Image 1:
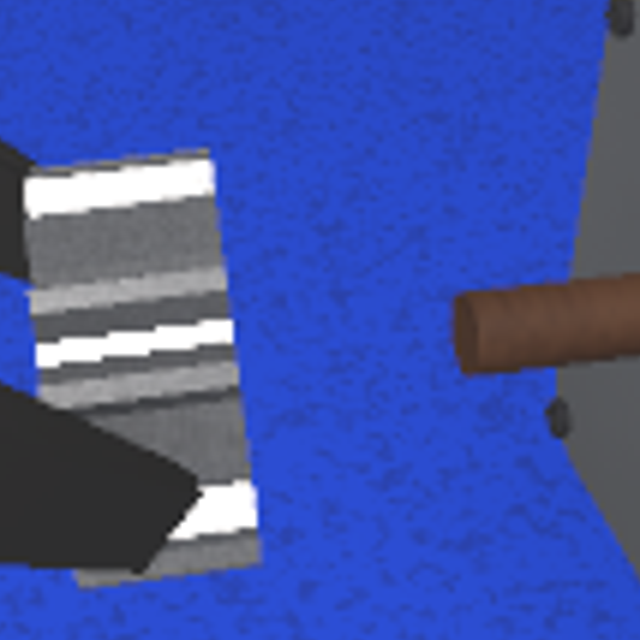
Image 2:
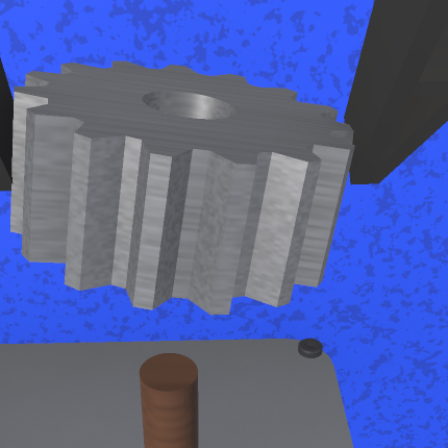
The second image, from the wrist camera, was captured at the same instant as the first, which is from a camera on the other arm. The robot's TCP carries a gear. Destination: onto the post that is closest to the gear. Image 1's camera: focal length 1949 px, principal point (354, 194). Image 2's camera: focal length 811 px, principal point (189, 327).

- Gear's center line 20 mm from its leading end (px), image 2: (186, 124)

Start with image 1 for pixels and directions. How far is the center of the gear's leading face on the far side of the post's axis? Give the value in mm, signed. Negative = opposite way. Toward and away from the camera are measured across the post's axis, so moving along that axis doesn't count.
1
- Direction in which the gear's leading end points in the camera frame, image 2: [-0.13, 0.86, 0.49]

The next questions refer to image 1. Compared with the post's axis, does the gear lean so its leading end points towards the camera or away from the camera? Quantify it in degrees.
Towards, 11 degrees

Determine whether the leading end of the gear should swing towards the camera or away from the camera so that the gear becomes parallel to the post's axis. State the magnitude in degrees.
Away, 11 degrees
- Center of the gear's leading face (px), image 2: (171, 236)
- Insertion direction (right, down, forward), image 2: [0.01, 0.79, 0.61]

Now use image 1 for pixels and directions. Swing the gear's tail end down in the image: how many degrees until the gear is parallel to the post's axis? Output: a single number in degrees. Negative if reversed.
-1
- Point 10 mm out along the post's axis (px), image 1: (394, 343)
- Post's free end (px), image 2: (168, 371)
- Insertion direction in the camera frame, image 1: [0.96, -0.09, 0.27]
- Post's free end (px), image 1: (464, 335)
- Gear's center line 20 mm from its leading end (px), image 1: (81, 375)
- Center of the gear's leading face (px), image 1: (234, 355)

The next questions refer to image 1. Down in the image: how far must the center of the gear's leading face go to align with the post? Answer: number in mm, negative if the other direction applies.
1

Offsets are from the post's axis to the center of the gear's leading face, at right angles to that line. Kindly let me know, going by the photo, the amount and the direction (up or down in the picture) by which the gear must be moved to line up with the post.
Down, 1 mm
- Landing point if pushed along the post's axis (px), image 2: (175, 372)
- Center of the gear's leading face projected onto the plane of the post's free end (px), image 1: (461, 328)
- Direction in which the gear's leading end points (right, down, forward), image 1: [0.99, -0.13, 0.08]
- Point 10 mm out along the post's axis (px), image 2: (167, 332)
